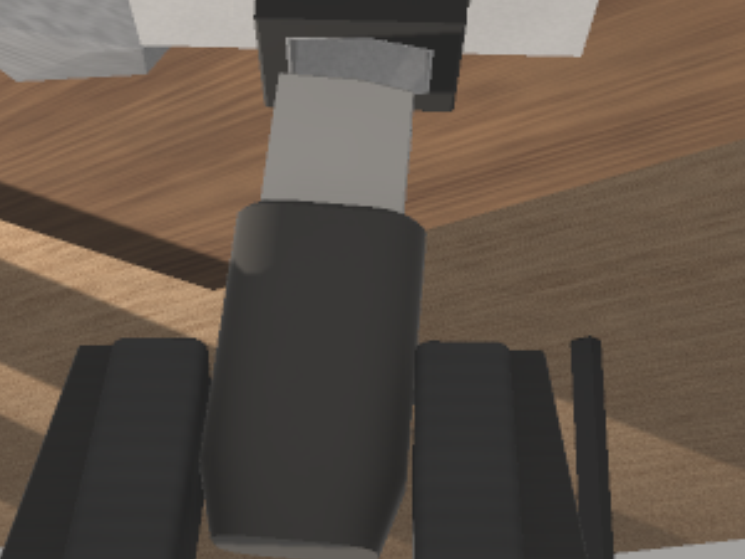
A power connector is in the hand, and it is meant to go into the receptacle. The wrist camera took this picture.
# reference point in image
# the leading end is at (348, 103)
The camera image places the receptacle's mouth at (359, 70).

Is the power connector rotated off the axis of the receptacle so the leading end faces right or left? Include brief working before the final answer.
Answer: Leading end at (348, 103)
30 mm back along its center line: (312, 408)
If it were straight, that would be at (336, 408)
The difference has a component of 24.4 px left
At about 11.15 px/mm, that's 24.4 / 11.15 = 2.2 mm
Its rear end leans asin(2.2 / 30) = 4° that way, so its leading end points right
So: Right
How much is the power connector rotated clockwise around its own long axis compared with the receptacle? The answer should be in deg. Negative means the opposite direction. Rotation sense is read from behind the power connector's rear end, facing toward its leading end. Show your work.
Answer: Across its leading end, its midline runs from (283, 97) to (412, 108)
Matched to the receptacle, that would run from (283, 97) to (412, 109)
So it's rolled about 1° counterclockwise
So: -1
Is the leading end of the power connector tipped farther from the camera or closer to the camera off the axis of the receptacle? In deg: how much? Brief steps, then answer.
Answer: If it were straight, the power connector would be seen about 65° from end-on
It's seen about 66° from end-on
Its rear end leans 66 - 65 = 1° farther from the camera, so its leading end points closer to the camera
So: 1 degree closer
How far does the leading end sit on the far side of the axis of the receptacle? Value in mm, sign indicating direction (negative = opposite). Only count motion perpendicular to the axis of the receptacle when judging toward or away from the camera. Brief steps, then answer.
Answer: Leading end at (348, 103), receptacle at (359, 70)
Gap along the axis ≈ 3.7 mm
Pushed straight in, it lands at (349, 70)
Its miss has a component of 0.3 px farther from the camera
Scale that way ≈ 4.36 px/mm
Offset = 0.3 / 4.36 = 0.1 mm
So: 0.1
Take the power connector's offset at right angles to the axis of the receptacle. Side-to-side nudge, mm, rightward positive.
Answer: 1.1 mm
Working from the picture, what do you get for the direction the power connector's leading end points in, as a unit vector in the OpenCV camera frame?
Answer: [0.08, -0.85, 0.52]
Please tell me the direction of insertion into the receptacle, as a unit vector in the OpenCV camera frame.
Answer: [0.00, -0.85, 0.53]
